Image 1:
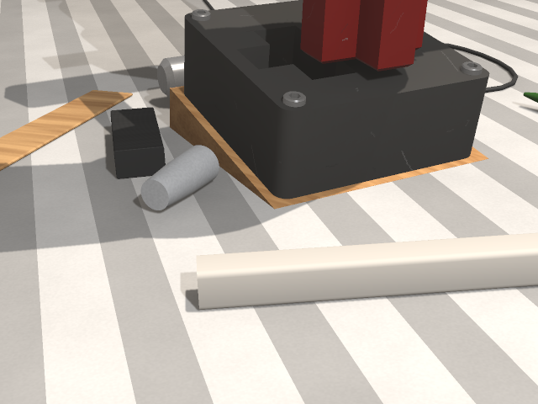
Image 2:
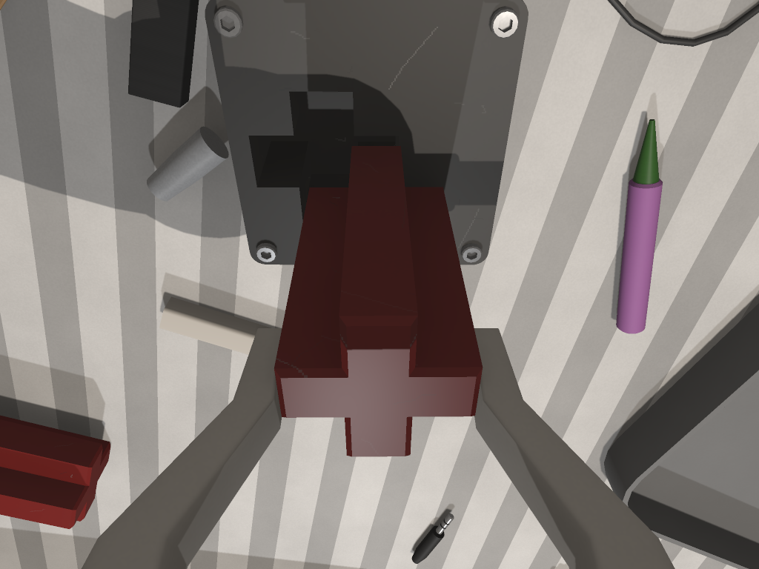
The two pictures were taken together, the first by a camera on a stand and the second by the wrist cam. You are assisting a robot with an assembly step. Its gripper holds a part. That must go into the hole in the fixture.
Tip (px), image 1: (361, 51)
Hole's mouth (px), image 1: (303, 50)
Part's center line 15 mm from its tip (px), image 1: (365, 4)
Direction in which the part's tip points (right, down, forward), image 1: [-0.03, 0.87, 0.48]
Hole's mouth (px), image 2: (325, 162)
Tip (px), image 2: (376, 205)
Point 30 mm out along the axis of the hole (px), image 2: (316, 226)
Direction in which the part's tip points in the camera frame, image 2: [-0.01, -0.60, 0.80]
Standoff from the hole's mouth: 3 mm
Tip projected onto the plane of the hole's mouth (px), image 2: (376, 200)
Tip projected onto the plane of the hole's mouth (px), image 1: (360, 60)

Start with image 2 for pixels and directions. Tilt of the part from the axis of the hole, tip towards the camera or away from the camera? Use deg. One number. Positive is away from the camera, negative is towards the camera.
+5

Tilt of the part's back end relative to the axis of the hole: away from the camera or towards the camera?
Towards

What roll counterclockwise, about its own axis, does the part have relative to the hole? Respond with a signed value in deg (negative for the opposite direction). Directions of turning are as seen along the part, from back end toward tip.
0

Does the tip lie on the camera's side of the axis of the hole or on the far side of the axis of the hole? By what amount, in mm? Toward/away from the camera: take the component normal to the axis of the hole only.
Far side, 11 mm

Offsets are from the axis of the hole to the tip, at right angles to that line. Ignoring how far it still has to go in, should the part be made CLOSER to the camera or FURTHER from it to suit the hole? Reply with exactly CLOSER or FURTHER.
CLOSER

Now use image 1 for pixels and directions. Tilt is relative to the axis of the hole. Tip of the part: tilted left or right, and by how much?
Right by 2°

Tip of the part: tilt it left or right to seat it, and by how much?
Left by 2°
